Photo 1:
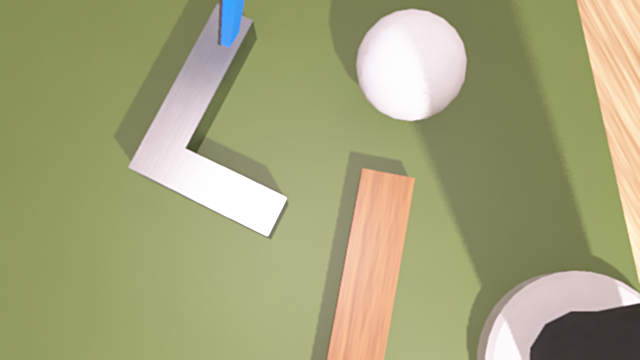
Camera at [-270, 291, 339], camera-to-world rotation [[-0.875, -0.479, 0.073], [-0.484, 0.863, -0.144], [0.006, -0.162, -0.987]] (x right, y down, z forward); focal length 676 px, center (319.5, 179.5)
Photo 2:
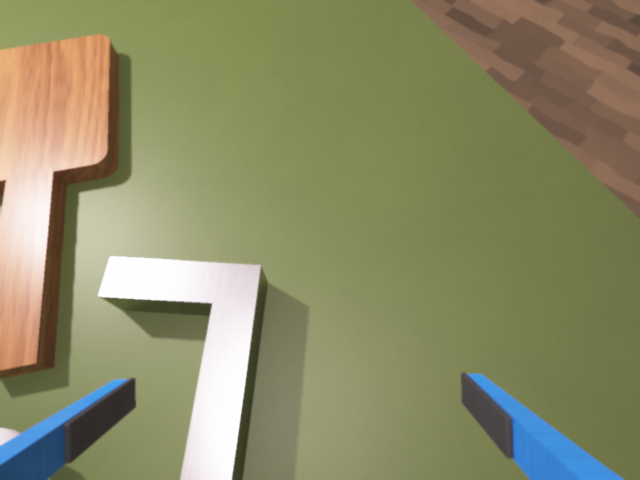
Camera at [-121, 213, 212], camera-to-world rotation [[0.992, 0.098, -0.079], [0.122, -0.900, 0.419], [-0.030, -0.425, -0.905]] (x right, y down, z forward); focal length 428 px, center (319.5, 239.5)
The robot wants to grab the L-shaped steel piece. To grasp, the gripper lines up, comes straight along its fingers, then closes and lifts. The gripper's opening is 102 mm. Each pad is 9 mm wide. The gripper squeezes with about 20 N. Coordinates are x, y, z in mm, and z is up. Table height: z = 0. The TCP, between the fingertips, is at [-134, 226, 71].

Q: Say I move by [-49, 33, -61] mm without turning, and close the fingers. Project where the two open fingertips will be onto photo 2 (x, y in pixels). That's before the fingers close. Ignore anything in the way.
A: [113, 320] and [322, 316]

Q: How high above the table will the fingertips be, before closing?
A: 10 mm

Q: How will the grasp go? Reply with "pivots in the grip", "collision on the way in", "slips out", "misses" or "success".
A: success
